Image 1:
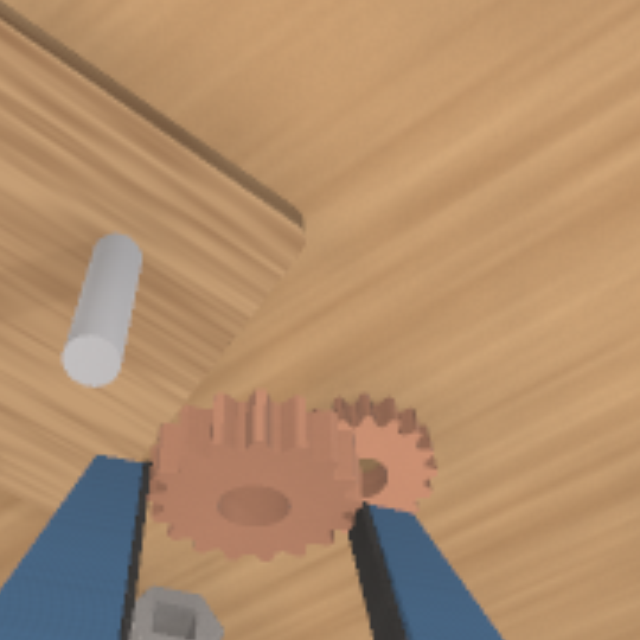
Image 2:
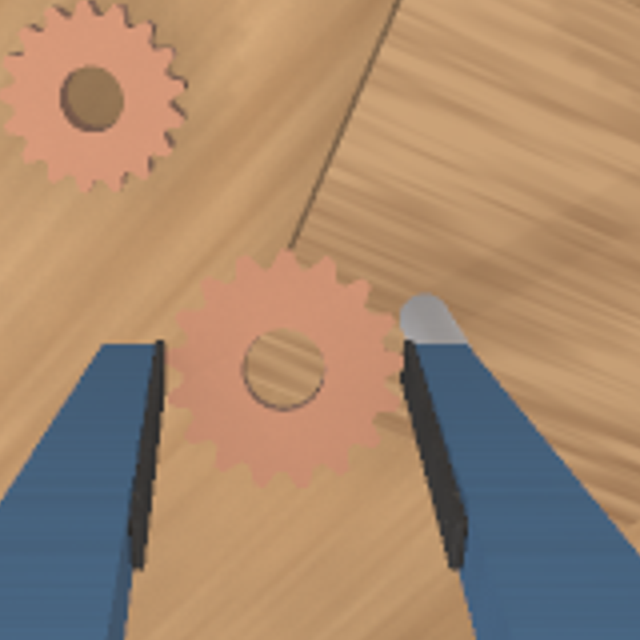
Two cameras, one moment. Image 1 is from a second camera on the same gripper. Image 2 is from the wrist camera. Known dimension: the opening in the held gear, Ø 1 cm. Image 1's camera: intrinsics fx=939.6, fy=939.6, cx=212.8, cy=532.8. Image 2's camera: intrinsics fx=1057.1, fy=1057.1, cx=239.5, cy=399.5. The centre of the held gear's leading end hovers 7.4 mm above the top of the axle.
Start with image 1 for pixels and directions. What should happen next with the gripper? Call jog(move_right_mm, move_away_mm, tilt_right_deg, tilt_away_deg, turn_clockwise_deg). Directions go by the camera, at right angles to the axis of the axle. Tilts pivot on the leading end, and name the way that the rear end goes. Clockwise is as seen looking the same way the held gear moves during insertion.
jog(-24.0, -8.0, -1, -17, 0)
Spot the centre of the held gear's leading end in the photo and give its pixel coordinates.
(254, 458)
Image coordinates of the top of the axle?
(91, 361)
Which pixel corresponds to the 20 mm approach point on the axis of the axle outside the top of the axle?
(71, 443)
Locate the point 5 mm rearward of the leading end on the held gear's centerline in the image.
(254, 487)
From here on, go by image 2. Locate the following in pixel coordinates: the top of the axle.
(462, 390)
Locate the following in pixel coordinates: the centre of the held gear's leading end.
(284, 367)
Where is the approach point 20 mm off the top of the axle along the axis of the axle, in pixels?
(494, 450)
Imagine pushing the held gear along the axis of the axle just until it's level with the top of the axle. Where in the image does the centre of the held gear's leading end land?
(282, 348)
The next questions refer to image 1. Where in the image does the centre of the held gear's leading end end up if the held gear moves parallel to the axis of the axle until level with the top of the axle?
(254, 428)
